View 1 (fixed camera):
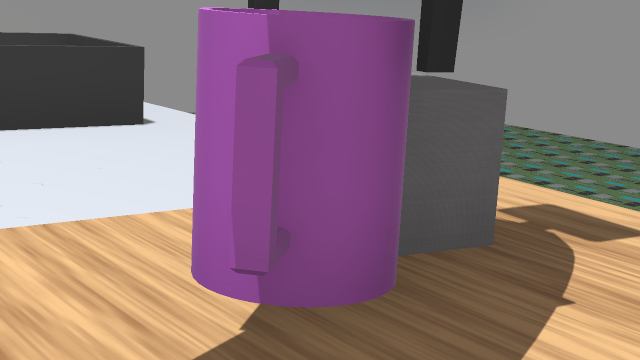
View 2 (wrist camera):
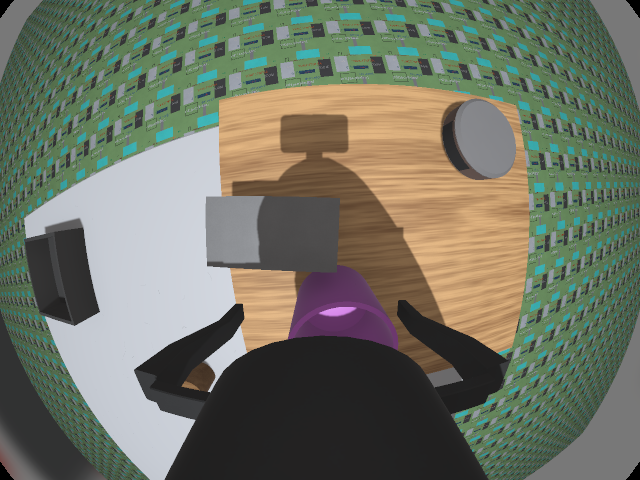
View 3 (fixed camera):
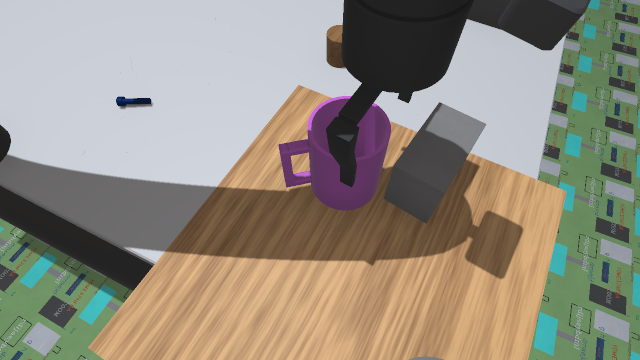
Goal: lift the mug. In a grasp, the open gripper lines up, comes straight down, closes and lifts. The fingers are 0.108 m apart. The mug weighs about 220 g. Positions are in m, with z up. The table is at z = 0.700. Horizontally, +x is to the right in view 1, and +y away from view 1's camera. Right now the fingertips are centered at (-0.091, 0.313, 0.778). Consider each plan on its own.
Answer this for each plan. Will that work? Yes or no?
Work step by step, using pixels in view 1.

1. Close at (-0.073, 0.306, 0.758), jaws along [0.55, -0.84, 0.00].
Open fingertips: (305, 96) and (481, 137)
Their height above the table: 0.058 m
Way in: clear.
The fingers overlap it by 0.036 m from their tips.
They meet a corner or a slope.
That's too steep for friction to hold.
Answer: No

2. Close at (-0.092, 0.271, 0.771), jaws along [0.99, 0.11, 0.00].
Open fingertips: (171, 80) and (490, 94)
Their height above the table: 0.071 m
Way in: clear.
The fingers overlap it by 0.023 m from their tips.
Width at the pads: 0.067 m
Once gripped, the pads press on it about 20° from head-on.
Weight: about 220 g
Center of mass: (295, 167), 0.013 m horizontally from the middle of where it's gripped
The pads can hold that.
Answer: Yes

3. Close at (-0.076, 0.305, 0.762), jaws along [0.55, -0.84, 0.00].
Open fingertips: (298, 86) and (474, 124)
Their height above the table: 0.062 m
Way in: clear.
The fingers overlap it by 0.032 m from their tips.
They meet a corner or a slope.
That's too steep for friction to hold.
Answer: No
